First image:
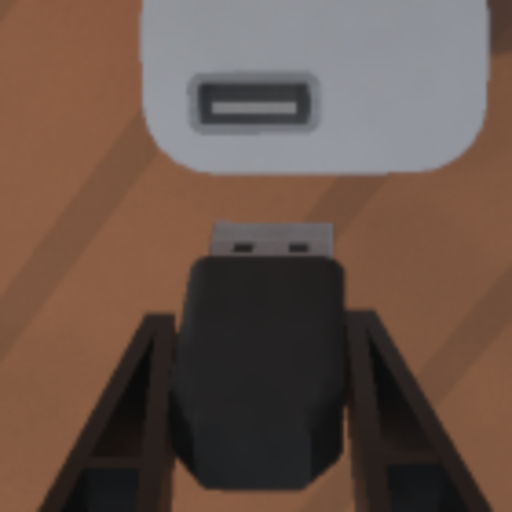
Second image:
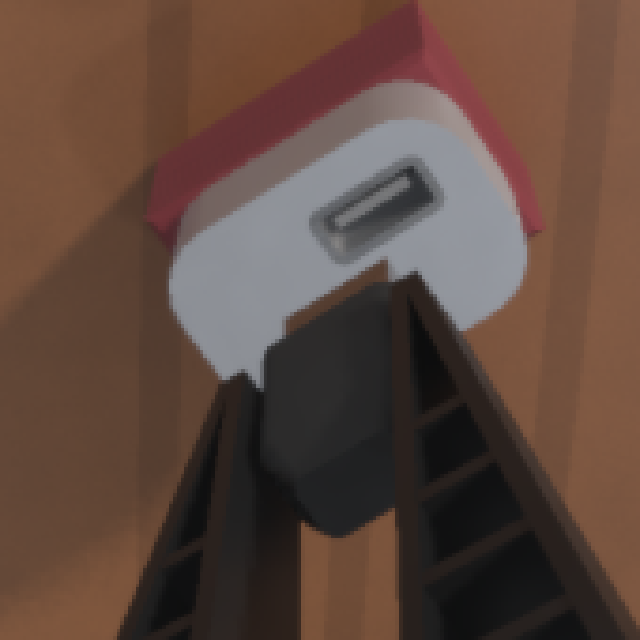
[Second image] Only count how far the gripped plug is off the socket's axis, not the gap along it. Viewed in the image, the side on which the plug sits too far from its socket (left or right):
Left
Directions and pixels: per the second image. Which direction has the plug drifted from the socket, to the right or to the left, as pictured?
It has drifted to the left.
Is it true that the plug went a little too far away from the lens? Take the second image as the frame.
No
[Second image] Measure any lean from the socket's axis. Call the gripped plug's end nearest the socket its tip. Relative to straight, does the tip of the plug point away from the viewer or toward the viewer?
away
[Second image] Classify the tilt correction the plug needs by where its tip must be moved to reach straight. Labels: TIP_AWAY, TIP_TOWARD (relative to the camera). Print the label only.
TIP_TOWARD
